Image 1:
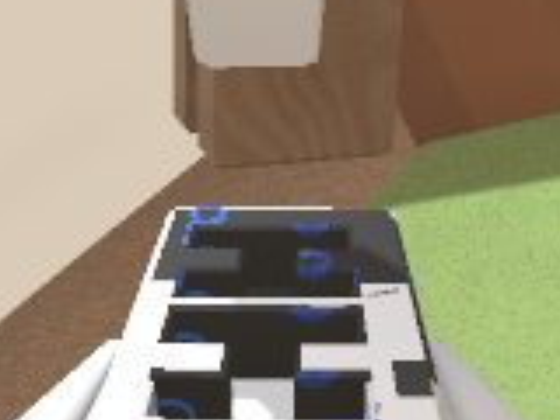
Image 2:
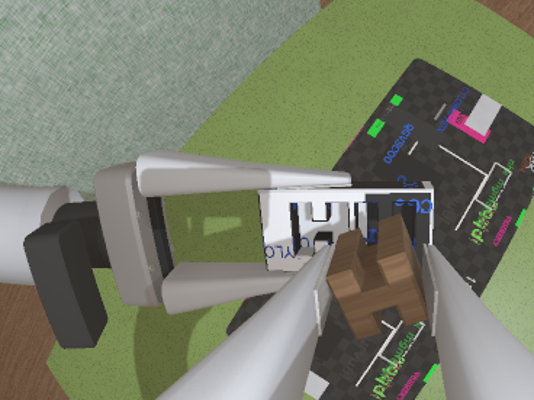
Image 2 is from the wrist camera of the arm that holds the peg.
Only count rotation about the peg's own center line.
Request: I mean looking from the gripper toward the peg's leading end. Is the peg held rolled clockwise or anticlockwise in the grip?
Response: anticlockwise
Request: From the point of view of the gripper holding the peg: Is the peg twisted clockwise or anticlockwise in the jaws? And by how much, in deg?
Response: anticlockwise, 20.1°
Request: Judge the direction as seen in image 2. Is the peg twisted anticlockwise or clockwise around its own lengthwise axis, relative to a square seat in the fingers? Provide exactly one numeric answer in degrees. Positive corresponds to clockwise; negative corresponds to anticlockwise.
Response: -20.1
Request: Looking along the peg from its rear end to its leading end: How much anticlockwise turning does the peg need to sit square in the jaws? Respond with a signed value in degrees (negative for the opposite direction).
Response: -20.1
